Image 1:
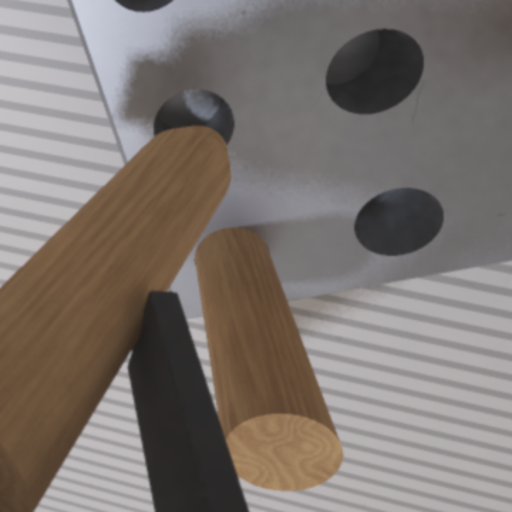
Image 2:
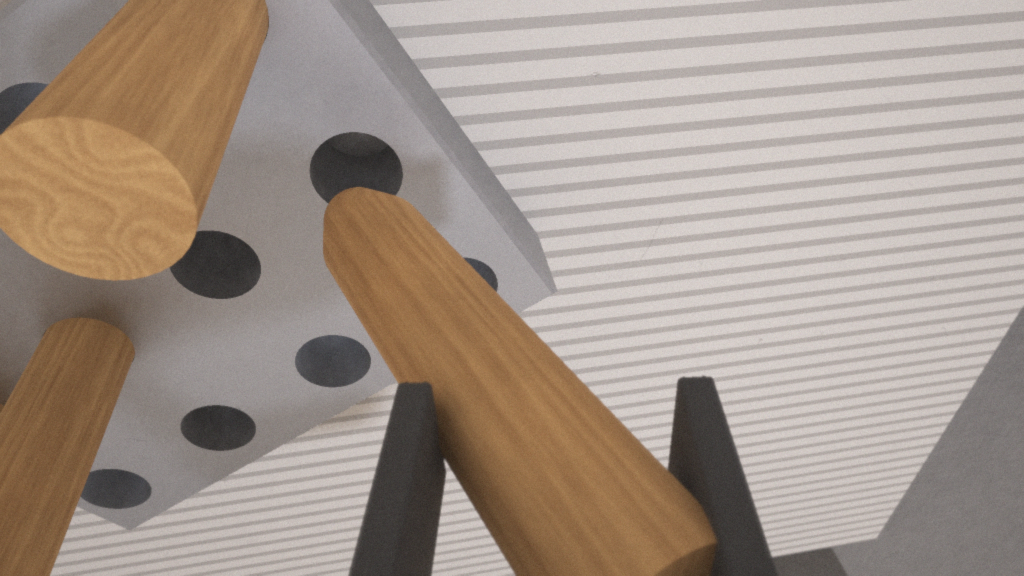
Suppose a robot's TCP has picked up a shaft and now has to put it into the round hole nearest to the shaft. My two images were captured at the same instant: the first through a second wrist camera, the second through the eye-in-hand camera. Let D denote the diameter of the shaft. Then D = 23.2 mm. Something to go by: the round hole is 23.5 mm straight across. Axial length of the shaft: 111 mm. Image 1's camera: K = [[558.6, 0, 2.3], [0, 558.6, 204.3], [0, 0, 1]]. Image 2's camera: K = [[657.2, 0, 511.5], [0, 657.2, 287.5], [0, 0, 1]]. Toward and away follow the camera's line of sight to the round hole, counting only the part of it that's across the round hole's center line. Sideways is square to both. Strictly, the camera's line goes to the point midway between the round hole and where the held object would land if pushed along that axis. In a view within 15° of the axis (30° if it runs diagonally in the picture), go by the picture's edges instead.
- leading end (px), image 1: (198, 152)
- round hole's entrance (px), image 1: (193, 127)
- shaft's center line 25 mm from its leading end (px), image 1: (169, 189)
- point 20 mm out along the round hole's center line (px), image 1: (198, 151)
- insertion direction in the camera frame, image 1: [0.22, -0.45, 0.87]
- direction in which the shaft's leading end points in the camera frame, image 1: [0.54, -0.43, 0.73]
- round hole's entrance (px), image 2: (356, 174)
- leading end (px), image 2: (356, 217)
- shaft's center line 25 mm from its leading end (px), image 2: (393, 266)
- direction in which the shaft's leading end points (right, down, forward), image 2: [-0.49, -0.48, 0.73]
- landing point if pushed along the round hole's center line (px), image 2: (357, 173)
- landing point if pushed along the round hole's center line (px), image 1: (192, 127)
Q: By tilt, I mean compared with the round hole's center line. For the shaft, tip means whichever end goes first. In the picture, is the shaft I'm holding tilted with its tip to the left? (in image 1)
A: No
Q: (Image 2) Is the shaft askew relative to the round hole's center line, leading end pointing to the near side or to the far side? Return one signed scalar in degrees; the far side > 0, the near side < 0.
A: 8.7
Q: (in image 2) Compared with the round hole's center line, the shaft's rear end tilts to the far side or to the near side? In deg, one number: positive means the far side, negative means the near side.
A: -8.7
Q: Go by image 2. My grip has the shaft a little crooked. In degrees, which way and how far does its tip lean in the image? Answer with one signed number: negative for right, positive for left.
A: 18.3°
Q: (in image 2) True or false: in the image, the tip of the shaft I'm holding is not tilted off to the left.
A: False
